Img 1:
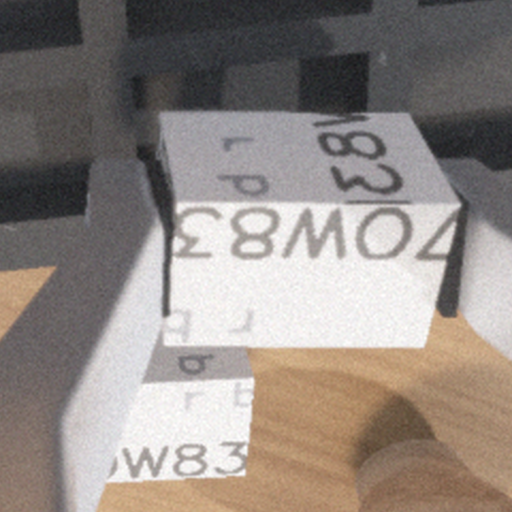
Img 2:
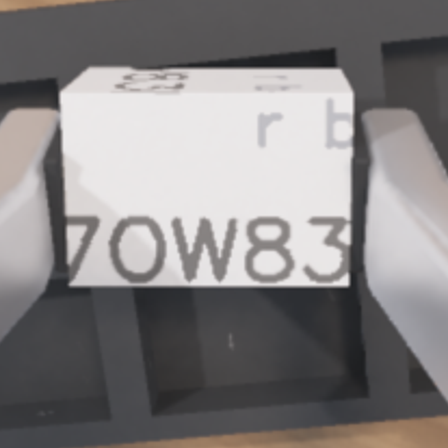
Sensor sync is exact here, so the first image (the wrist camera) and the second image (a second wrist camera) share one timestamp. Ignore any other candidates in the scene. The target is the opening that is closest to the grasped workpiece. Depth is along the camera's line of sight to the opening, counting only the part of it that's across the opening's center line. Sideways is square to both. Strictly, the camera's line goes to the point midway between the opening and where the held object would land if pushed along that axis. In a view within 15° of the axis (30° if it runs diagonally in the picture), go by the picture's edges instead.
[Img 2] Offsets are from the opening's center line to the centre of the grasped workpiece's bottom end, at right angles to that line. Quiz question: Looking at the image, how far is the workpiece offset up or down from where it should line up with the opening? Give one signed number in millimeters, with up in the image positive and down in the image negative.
+0.8 mm
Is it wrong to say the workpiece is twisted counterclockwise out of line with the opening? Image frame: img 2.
Yes
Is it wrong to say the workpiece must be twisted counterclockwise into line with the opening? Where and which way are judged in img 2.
No
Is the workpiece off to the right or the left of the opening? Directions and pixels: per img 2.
It's off to the left.
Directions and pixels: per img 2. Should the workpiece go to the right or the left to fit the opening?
It should go to the right.
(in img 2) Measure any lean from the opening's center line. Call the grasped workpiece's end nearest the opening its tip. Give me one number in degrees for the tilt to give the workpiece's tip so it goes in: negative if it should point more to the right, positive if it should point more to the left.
-1.9°
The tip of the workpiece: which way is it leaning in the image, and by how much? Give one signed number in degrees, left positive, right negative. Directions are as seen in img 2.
1.9°
